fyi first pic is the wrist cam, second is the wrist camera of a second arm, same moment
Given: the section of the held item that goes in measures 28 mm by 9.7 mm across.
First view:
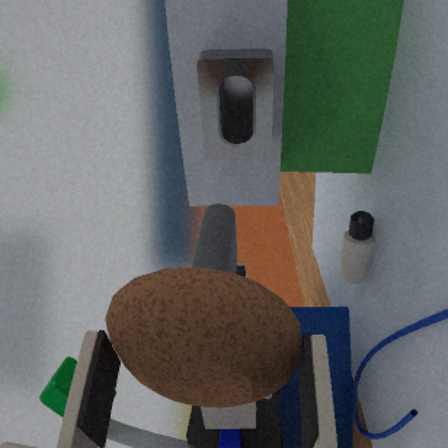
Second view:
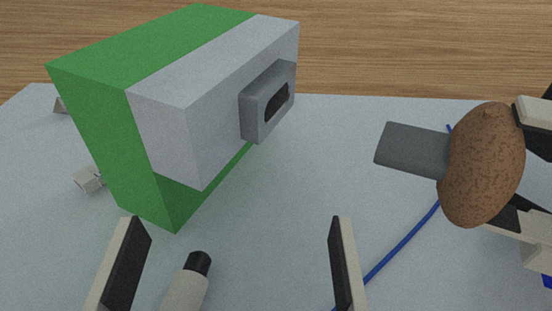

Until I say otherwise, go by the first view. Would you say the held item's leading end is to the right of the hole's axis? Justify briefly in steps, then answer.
Leading end at [221, 235], hole at [236, 112]
Gap along the axis ≈ 58.3 mm
Pushed straight in, it lands at [230, 138]
Its miss has a component of 4.2 px left
Scale that way ≈ 2.41 px/mm
Offset = 4.2 / 2.41 = 1.7 mm
Answer: No
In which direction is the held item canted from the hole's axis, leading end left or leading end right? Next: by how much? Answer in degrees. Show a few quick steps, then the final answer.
Leading end at [221, 235]
50 mm back along its center line: [198, 384]
If it were straight, that would be at [211, 384]
The difference has a component of 13.3 px left
At about 4.13 px/mm, that's 13.3 / 4.13 = 3.2 mm
Its tail end leans asin(3.2 / 50) = 4° that way, so its leading end points right
Answer: 4° right
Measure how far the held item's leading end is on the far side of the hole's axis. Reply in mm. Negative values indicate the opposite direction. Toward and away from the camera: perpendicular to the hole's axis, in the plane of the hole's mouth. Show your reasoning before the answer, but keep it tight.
The first view: leading end at [221, 235], hole at [236, 112]
The second view: leading end at [380, 140], hole at [278, 102]
Let g be the gap along the axis, d the offset away from the first view's camera, and s the offset to the right in the first view
s ≈ -1.7 mm
In the first view it looks 38.4 mm out along the axis: 0.47 g + 0.88 d + 0.01 s = 38.4
In the second view it looks 50.3 mm out along the axis: 0.93 g - 0.31 d + 0.17 s = 50.3
Solving: g = 58.5 mm, d = 12.4 mm
Answer: 12.4
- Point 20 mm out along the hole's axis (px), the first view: [234, 137]
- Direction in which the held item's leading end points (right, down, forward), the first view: [0.07, -0.75, 0.66]
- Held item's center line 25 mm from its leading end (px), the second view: [439, 155]
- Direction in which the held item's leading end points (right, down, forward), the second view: [-0.89, -0.26, 0.36]
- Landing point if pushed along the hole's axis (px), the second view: [268, 108]
